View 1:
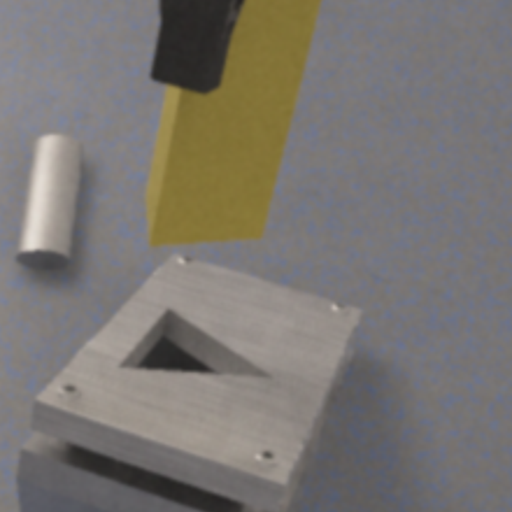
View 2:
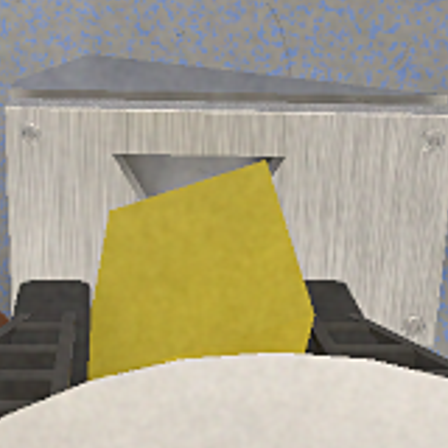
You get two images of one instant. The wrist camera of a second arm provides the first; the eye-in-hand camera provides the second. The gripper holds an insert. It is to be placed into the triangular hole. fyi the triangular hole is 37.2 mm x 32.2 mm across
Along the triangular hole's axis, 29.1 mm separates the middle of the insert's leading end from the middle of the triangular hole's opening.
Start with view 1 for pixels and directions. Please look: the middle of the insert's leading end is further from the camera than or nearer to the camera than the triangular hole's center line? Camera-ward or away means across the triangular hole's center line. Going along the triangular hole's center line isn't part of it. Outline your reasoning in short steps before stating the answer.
View 1: leading end at (185, 226), triangular hole at (187, 349)
View 2: leading end at (201, 227), triangular hole at (196, 201)
Let g be the gap along the axis, d the offset away from view 1's camera, and s the offset to the right in view 1
s ≈ -6.3 mm
In view 1 it looks 26.6 mm out along the axis: 0.89 g + 0.45 d + 0.01 s = 26.6
In view 2 it looks 0.6 mm across the axis (right is positive): 0.99 d + 0.12 s = 0.6
Solving: g = 29.3 mm, d = 1.4 mm
Answer: Further
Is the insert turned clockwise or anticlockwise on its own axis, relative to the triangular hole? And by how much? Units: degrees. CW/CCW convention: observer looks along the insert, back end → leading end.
Anticlockwise, 21 degrees
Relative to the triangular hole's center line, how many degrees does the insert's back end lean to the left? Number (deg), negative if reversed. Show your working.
Leading end at (185, 226)
30 mm back along its center line: (214, 93)
If it were straight, that would be at (214, 93)
The difference has a component of 0.0 px to the right
At about 4.78 px/mm, that's 0.0 / 4.78 = 0.0 mm
Its back end leans asin(0.0 / 30) = 0° that way
Answer: 0
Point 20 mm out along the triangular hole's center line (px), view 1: (204, 272)
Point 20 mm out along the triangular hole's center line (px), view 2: (199, 239)
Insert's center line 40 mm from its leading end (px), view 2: (211, 340)
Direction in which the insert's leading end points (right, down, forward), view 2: [0.07, -0.27, 0.96]
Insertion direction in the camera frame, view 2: [0.07, -0.27, 0.96]
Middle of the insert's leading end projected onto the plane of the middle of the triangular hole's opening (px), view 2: (197, 174)
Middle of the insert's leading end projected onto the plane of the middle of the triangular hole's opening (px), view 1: (161, 341)
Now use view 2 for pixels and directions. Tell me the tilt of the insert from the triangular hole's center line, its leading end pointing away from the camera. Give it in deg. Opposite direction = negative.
0
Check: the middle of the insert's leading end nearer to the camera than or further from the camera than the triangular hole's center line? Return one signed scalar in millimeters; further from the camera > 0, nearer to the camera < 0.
-6.4
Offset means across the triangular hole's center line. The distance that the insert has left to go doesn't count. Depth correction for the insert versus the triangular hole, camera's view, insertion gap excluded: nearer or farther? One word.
farther
